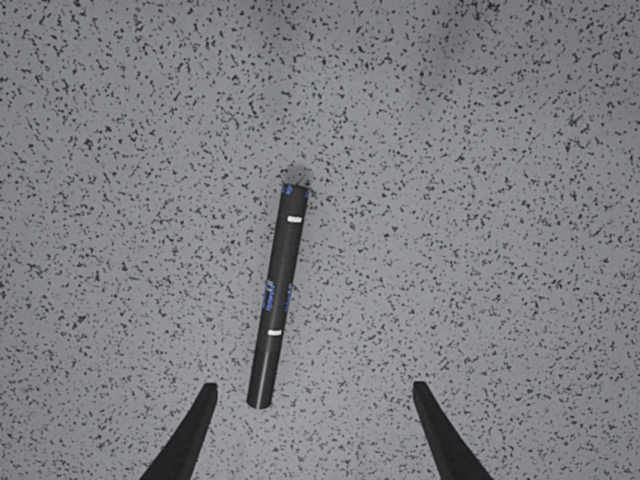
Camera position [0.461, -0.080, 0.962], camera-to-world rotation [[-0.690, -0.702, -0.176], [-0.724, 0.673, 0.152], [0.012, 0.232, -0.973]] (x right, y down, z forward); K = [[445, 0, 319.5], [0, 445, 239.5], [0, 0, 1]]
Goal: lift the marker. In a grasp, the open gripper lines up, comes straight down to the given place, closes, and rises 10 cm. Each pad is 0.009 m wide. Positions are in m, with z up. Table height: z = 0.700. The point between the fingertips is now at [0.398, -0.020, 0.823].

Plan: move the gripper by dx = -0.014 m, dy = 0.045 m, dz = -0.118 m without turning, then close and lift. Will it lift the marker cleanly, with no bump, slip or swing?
Yes
